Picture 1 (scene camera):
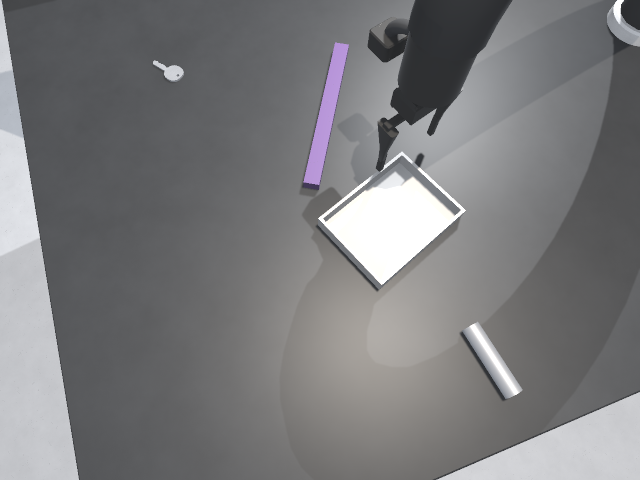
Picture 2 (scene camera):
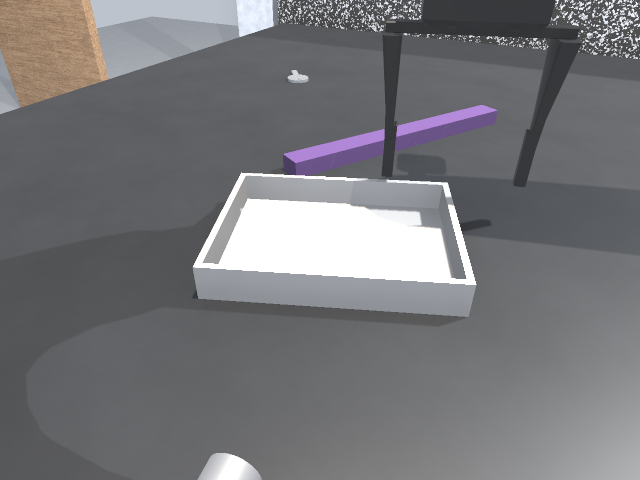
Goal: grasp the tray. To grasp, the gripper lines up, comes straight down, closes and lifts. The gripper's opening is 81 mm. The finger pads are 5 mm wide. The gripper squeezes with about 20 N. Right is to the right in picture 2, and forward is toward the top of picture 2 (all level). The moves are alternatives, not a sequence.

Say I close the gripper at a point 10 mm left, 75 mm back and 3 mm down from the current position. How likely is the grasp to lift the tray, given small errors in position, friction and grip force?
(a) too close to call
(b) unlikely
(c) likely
a

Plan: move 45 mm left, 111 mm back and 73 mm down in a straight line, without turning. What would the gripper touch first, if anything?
The tray

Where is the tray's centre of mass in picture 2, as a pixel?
[337, 240]

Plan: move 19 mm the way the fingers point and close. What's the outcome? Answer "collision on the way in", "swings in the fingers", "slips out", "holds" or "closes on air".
collision on the way in

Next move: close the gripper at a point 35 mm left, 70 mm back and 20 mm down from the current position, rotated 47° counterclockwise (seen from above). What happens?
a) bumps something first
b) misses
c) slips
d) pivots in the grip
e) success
a
